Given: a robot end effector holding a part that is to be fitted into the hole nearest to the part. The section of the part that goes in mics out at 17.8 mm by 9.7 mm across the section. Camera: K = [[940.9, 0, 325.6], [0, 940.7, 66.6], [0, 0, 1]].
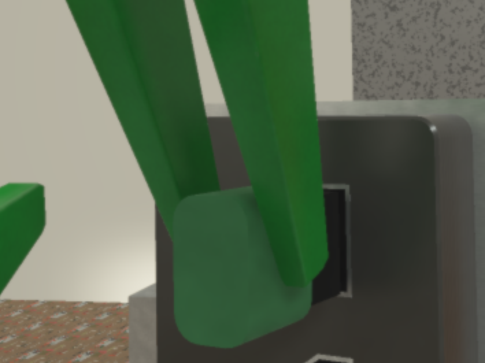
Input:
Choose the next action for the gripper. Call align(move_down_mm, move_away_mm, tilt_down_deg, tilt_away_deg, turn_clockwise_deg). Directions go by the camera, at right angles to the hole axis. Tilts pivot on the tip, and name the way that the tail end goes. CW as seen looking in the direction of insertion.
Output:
align(-0.1, 0.0, 0, 0, 0)
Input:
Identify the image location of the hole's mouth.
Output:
(321, 239)
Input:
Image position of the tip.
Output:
(315, 241)
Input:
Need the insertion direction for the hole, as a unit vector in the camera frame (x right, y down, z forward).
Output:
[0.49, 0.02, 0.87]
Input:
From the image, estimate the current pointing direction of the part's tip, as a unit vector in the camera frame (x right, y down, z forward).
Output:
[0.49, 0.02, 0.87]
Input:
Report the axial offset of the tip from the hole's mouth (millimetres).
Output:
2.1 mm
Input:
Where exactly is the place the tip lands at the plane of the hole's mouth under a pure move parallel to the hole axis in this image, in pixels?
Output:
(321, 239)
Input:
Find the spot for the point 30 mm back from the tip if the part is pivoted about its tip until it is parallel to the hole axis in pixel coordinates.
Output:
(215, 269)
